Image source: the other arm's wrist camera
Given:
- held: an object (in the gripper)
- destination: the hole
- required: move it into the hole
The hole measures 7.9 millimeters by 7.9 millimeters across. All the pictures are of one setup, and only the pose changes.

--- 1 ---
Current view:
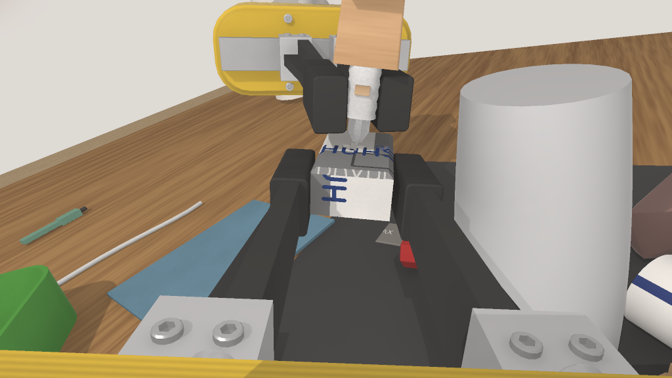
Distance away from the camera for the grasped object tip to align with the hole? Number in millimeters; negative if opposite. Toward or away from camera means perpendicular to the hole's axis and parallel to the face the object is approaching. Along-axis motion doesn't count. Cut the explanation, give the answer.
4.7

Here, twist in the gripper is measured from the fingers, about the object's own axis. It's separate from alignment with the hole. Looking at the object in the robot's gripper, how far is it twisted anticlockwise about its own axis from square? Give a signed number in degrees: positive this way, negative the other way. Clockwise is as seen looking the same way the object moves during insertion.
-17

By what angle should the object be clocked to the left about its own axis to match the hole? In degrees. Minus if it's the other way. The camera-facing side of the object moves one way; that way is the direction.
0

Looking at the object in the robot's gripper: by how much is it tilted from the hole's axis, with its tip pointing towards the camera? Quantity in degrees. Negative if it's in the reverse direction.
0

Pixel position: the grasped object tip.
(357, 141)

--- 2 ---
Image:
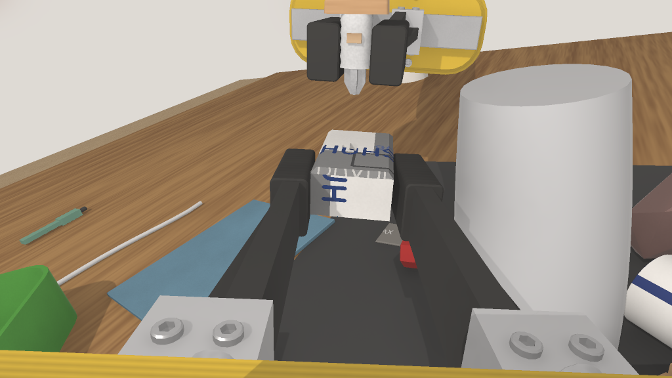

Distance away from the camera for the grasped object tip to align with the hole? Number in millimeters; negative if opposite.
-4.0

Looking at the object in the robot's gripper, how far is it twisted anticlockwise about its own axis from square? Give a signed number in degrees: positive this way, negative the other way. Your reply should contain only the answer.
0

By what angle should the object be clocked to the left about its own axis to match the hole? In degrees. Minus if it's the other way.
-4

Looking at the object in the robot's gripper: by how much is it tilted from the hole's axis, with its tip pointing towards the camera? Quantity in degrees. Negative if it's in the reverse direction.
2

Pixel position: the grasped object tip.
(354, 94)

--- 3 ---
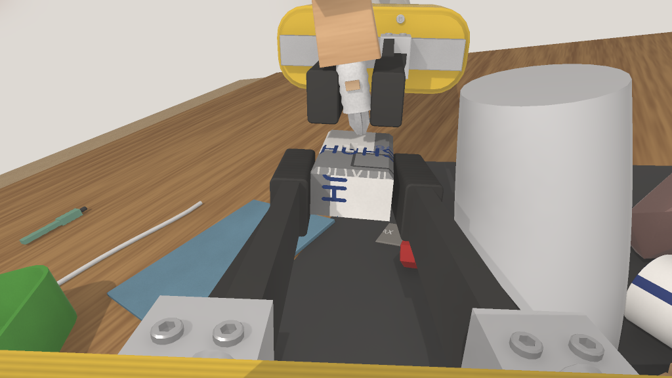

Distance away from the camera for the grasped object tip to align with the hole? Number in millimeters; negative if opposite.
-3.4

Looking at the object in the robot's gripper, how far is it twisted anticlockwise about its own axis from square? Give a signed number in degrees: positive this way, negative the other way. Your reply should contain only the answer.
0

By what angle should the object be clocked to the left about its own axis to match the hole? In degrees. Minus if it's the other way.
0

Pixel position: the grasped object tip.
(361, 133)

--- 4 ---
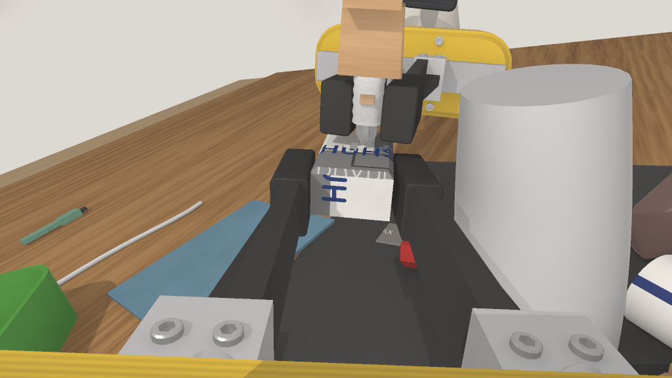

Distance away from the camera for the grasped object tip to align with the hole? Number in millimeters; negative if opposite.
-0.4

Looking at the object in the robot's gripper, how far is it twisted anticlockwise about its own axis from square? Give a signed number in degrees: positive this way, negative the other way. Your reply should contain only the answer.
6

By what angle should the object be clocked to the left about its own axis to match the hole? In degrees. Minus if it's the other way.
-2

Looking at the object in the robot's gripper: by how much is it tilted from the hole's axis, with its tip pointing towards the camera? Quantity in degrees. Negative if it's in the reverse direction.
-9

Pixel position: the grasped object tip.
(365, 143)

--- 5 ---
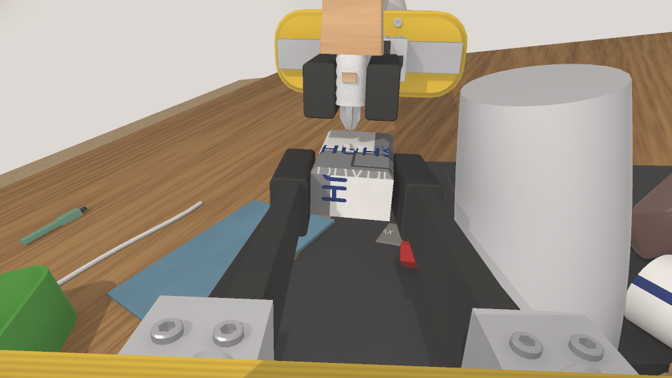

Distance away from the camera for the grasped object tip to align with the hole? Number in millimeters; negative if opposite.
-1.5

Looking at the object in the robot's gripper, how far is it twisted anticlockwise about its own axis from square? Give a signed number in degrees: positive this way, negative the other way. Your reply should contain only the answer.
-4

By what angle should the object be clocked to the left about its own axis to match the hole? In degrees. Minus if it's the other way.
-4

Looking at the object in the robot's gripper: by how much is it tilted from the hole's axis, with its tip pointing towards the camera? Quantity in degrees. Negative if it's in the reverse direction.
2

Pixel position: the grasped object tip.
(350, 129)

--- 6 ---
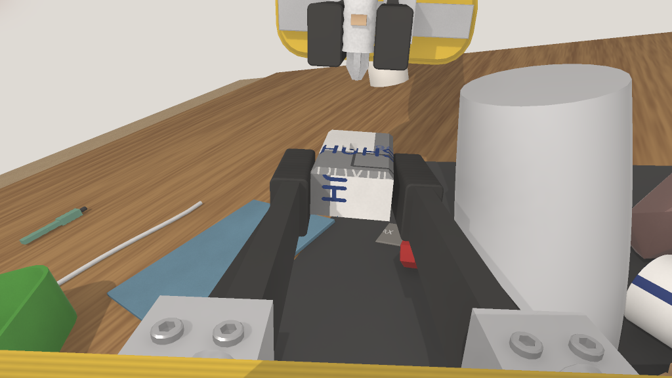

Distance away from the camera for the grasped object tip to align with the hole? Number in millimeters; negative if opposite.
0.0

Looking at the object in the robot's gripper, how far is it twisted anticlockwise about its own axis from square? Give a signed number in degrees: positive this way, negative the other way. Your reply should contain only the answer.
0

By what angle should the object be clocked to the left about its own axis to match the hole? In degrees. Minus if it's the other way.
0

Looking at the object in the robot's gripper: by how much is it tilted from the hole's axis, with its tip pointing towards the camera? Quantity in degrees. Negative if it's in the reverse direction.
0

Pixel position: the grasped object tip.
(356, 79)

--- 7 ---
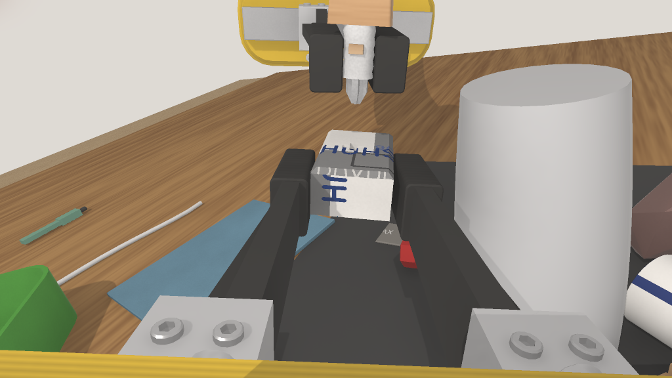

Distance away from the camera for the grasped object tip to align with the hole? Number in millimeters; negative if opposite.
-3.5

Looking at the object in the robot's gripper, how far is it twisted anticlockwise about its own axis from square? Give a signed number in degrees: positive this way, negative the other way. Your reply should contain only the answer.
-18

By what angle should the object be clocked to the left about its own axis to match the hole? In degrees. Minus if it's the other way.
-7

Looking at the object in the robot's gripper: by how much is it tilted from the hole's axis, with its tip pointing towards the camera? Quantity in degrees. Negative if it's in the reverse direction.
0

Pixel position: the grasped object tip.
(356, 103)
